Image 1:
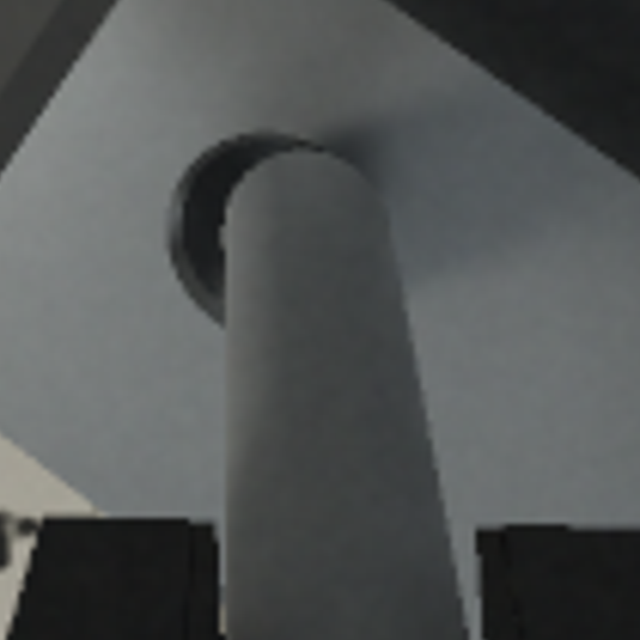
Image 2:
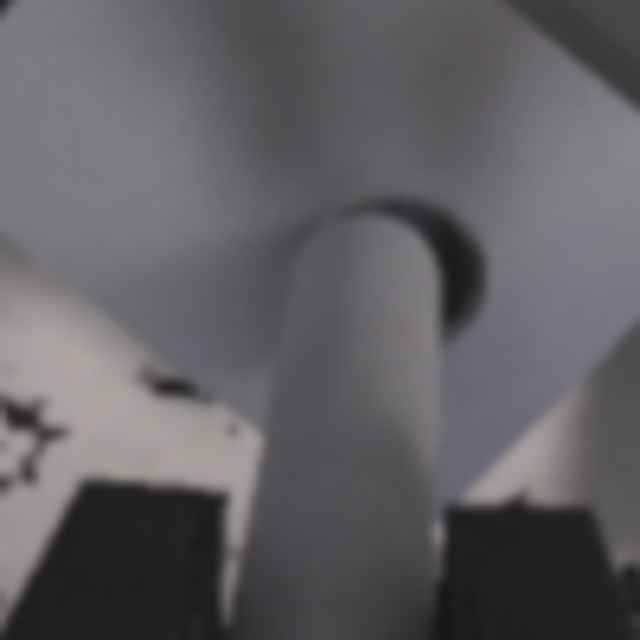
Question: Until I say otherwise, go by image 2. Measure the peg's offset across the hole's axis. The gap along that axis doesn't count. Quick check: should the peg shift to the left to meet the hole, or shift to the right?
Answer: It should shift to the right.
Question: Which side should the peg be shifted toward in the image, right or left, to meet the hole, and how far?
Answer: Right, 3.3 mm
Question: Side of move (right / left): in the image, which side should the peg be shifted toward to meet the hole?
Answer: Right
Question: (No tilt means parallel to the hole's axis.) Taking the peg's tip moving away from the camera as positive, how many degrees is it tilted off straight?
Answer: -2°
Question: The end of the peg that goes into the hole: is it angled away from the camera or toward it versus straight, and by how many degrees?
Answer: Toward the camera, 2°
